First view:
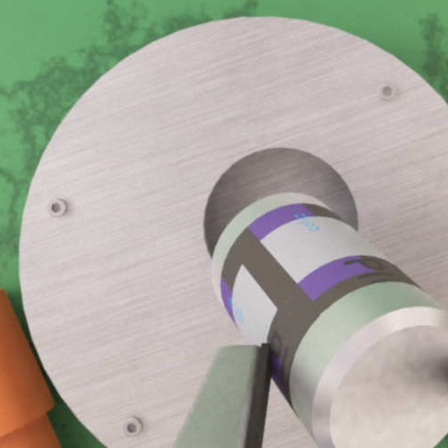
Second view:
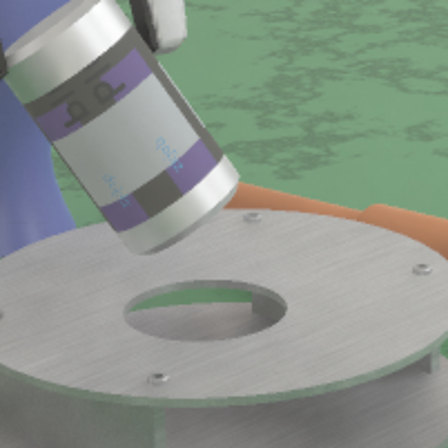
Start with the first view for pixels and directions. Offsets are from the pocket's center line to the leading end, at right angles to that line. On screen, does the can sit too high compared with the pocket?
No

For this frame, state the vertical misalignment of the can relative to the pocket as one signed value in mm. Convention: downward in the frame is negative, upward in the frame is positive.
-4 mm

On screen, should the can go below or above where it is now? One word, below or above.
above

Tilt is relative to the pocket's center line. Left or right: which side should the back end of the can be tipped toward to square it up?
Left

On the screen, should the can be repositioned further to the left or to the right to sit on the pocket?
It should be repositioned further to the left.

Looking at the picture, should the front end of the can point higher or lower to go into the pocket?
lower
